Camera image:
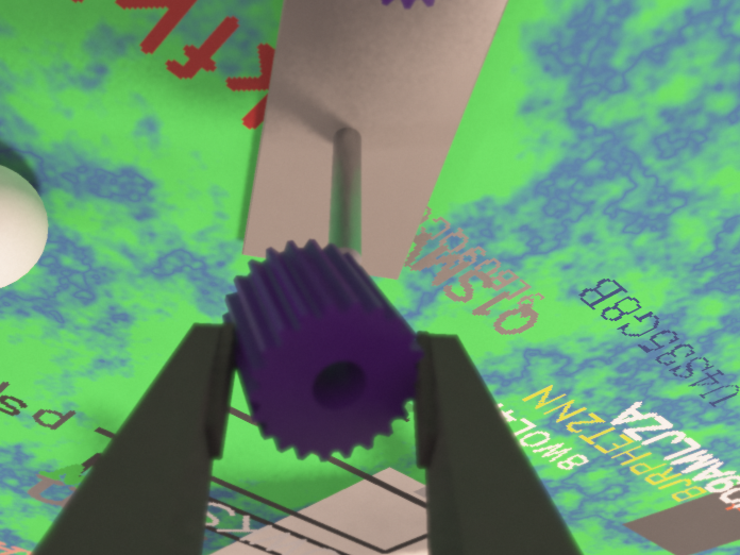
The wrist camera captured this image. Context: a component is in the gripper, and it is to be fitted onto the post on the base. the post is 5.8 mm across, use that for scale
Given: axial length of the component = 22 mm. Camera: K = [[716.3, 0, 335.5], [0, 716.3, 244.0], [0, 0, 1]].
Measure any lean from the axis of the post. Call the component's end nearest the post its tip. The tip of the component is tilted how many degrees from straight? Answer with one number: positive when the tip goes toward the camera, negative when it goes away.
-23°
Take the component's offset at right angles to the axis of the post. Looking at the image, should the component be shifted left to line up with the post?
No
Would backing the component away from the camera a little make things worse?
Yes
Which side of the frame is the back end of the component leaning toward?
Right
